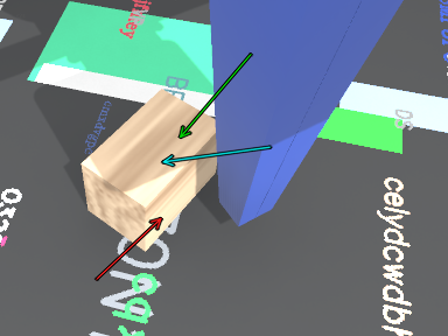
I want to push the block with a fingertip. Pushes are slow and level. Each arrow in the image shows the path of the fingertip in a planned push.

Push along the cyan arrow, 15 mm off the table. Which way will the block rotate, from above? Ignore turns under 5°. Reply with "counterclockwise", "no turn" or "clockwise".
counterclockwise
